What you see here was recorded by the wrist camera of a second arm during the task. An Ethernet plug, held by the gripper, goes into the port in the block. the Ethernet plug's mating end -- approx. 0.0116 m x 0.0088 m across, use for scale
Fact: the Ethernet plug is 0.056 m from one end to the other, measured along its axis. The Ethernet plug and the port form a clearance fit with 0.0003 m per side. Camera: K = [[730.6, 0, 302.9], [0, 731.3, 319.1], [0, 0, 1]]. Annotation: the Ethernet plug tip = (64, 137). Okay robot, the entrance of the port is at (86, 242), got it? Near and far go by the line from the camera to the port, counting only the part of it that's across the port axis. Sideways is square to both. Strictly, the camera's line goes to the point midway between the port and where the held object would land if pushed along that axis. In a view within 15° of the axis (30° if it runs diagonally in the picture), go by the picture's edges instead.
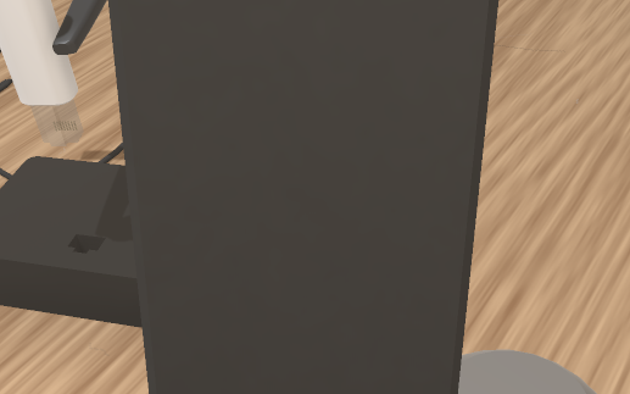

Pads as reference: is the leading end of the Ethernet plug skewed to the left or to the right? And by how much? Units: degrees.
left, 2°
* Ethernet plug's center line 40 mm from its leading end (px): (22, 17)
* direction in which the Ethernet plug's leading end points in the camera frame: [0.06, 0.69, 0.72]
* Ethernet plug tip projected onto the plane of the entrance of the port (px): (98, 237)
